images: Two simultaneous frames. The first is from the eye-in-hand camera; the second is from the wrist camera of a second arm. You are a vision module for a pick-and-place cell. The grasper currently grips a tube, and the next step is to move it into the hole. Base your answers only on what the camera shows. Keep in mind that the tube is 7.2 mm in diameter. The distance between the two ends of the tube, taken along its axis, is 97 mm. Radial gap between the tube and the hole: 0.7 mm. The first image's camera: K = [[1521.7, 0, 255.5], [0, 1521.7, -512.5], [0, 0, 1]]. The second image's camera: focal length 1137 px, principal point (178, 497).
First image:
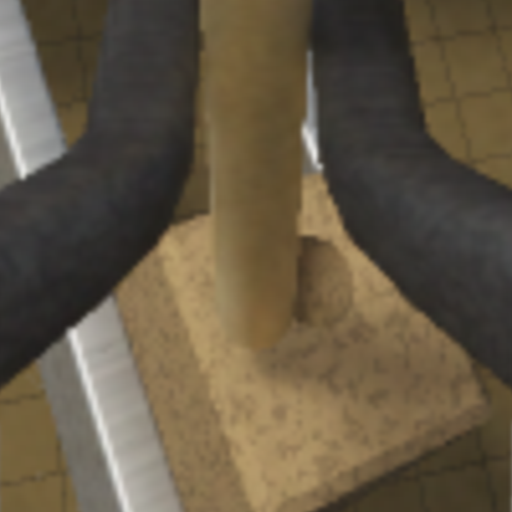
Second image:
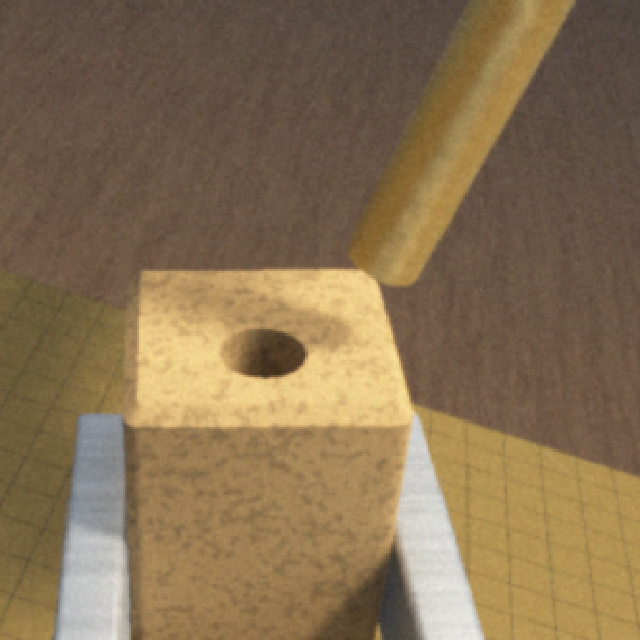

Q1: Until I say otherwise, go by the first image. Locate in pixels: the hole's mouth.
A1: (314, 281)

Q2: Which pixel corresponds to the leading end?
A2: (255, 306)

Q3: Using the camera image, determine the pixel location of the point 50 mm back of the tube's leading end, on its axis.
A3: (255, 67)

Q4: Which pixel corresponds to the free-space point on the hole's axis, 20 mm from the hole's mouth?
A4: (388, 210)

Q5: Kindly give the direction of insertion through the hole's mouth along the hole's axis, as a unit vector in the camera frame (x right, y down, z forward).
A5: [-0.31, 0.67, 0.67]

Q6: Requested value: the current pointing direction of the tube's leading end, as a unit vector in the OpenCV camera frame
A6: [0.00, 0.71, 0.71]

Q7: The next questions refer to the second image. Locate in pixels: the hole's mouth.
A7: (263, 353)

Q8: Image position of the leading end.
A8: (383, 259)

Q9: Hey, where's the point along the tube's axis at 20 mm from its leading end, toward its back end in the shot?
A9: (486, 65)

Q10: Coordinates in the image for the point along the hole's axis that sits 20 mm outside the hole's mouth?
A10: (274, 158)

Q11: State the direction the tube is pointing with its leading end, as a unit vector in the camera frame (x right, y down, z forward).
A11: [-0.29, 0.63, 0.72]

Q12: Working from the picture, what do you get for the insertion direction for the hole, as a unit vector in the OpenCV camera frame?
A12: [0.00, 0.75, 0.66]

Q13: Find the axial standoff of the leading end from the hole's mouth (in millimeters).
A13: 9.3 mm

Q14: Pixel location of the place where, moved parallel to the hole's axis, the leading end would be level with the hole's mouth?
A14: (371, 344)

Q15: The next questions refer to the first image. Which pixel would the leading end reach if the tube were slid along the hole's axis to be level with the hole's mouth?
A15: (225, 336)

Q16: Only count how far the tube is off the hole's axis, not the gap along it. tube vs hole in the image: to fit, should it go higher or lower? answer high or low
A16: high

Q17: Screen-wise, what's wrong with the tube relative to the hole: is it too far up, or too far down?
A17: It's too far down on the screen.

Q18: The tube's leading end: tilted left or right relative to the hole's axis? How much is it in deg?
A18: right, 18.2°

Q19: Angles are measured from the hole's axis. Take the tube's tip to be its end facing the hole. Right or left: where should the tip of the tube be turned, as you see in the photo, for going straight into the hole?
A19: left

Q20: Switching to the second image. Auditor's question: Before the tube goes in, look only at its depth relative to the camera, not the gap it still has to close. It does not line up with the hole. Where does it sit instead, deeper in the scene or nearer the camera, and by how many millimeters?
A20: Deeper in the scene, 3.1 mm

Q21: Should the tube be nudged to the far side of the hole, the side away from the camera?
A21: No
